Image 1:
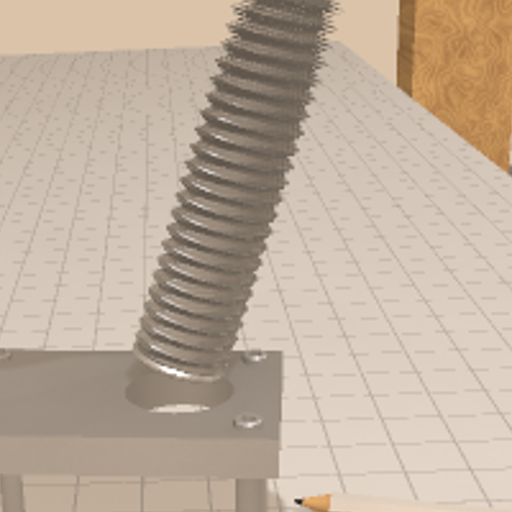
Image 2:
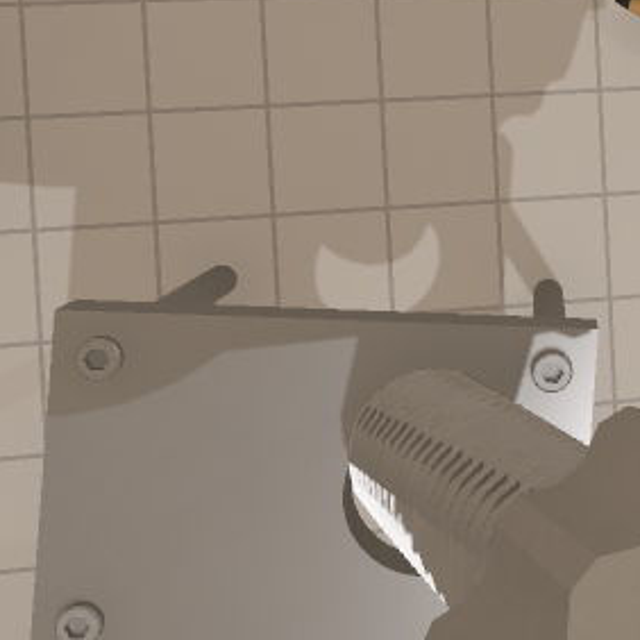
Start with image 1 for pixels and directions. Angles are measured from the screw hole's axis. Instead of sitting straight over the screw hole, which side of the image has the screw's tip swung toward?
Left

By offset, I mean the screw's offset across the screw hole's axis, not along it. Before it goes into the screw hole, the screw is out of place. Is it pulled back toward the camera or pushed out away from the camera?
Pushed out

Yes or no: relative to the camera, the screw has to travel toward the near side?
Yes
